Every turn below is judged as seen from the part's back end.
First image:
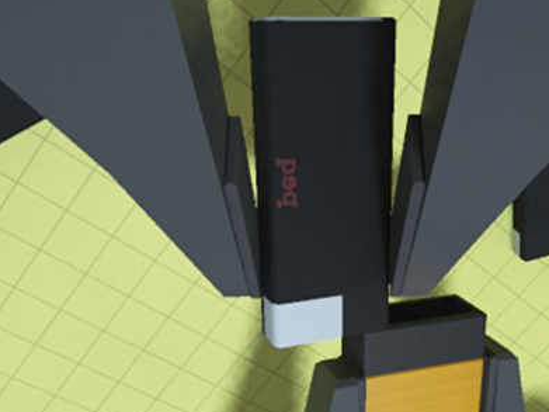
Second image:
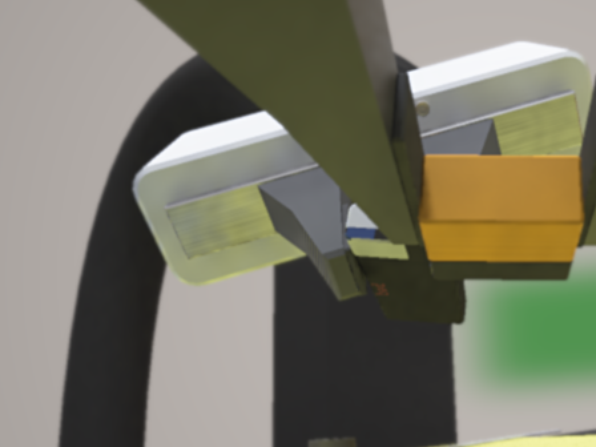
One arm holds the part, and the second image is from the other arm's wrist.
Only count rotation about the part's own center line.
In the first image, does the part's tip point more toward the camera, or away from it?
away

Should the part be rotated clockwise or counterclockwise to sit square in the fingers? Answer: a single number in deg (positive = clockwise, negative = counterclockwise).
23

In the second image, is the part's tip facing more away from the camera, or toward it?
toward
